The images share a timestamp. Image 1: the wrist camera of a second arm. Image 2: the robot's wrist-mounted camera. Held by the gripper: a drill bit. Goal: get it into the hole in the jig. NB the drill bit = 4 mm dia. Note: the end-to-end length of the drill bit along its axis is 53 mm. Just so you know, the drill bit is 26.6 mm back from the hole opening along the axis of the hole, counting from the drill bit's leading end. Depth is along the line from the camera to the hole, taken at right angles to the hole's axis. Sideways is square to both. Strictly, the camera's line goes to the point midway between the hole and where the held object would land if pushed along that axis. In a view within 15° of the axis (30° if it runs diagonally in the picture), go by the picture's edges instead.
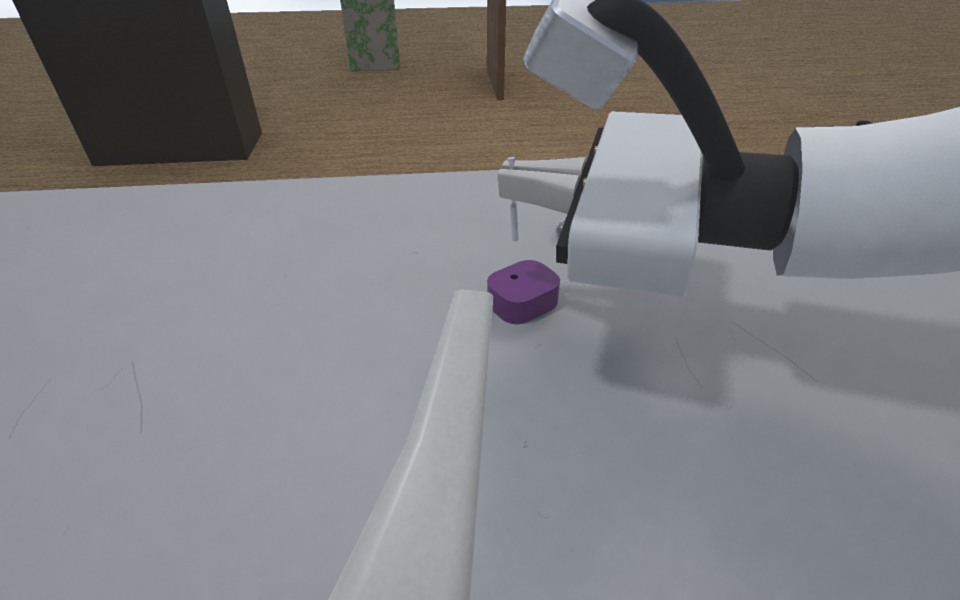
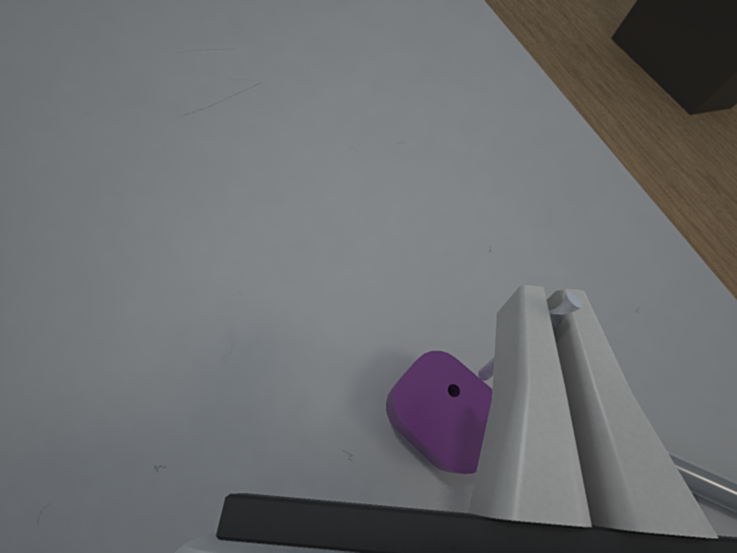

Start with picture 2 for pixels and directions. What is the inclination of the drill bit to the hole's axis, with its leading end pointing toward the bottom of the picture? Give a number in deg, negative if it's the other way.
5
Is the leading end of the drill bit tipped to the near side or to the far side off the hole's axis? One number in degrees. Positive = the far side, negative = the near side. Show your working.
If it were straight, the drill bit would be seen about 27° from end-on
It's seen about 25° from end-on
Its back end leans 27 - 25 = 2° to the near side, so its leading end points to the far side
=> 2
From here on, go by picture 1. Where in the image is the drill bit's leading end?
(515, 239)
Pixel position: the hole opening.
(514, 276)
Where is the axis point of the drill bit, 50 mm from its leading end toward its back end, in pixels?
(511, 163)
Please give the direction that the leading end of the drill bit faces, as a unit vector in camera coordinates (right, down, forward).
[0.08, 0.74, 0.67]
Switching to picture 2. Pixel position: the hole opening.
(453, 390)
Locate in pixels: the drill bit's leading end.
(483, 375)
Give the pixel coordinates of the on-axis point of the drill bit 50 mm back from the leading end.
(565, 306)
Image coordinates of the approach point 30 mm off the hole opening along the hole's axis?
(485, 374)
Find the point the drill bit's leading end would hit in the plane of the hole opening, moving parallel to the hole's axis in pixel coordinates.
(456, 389)
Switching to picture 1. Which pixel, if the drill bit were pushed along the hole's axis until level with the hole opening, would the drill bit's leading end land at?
(513, 275)
